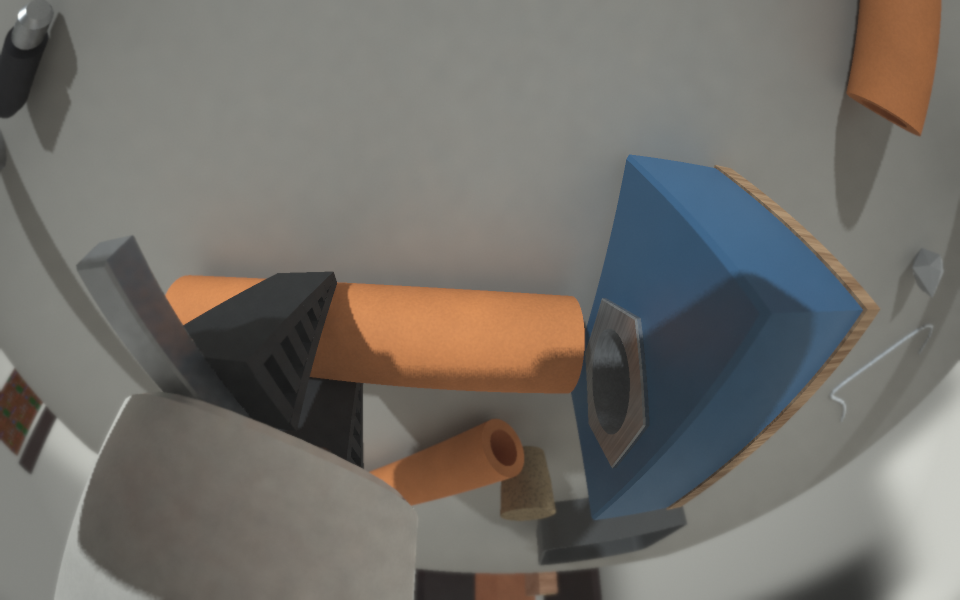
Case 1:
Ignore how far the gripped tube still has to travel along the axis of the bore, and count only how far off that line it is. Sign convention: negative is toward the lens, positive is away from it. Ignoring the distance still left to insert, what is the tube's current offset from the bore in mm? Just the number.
9.0

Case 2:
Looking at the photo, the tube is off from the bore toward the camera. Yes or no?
No

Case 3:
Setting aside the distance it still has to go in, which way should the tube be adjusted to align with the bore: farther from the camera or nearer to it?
Nearer

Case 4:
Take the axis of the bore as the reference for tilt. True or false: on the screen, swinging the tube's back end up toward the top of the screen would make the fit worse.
True

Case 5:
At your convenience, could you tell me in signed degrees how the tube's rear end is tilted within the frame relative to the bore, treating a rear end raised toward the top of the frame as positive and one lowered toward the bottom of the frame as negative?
+2.8°

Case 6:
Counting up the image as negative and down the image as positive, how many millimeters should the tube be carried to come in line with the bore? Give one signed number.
+10.3 mm

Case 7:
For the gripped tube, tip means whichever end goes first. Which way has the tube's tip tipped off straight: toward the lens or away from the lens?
Away from the lens, by 3.3°.
